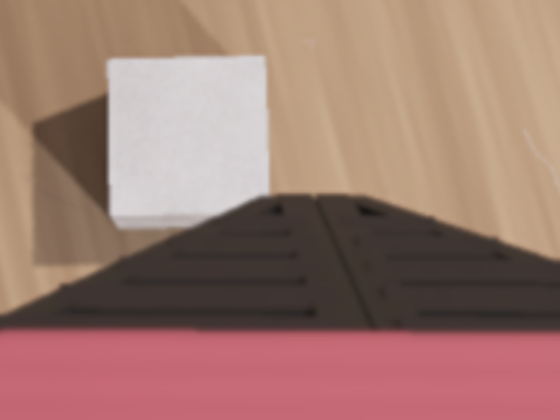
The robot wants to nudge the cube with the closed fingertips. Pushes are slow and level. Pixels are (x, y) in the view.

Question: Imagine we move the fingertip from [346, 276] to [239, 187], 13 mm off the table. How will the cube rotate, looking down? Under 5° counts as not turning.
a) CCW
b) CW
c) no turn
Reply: c
